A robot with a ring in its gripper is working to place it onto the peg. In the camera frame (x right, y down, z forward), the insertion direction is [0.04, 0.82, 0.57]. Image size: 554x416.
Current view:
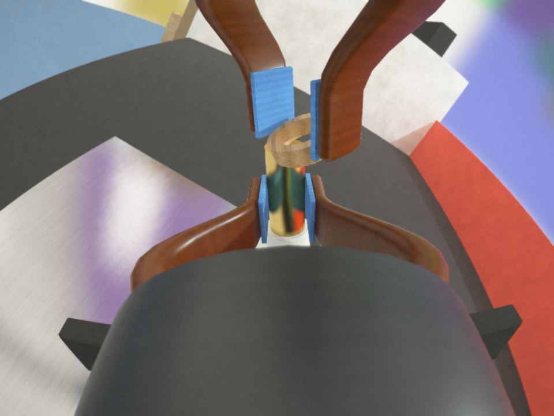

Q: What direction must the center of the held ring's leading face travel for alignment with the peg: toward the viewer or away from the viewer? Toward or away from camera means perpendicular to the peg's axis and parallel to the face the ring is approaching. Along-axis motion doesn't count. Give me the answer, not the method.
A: away

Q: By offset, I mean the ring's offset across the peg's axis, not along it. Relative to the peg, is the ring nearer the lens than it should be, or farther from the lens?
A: Nearer

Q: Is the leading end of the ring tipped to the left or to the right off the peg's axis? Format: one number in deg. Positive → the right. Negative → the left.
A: 19

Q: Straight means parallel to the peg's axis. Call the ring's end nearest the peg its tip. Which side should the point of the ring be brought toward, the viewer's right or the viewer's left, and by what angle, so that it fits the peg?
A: The viewer's left, 19°

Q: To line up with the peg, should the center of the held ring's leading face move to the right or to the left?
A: left

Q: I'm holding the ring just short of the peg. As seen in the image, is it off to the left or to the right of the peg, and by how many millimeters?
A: To the right, 7.6 mm

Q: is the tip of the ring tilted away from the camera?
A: yes

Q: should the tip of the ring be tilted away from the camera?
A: no
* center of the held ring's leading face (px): [307, 146]
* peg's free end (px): [284, 146]
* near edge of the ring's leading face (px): [310, 165]
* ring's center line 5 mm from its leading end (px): [302, 132]
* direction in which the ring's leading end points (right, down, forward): [0.37, 0.70, 0.62]
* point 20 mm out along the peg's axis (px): [282, 90]
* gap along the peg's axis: 4.0 mm
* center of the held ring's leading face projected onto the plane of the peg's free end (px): [307, 157]
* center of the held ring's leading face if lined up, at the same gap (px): [284, 135]
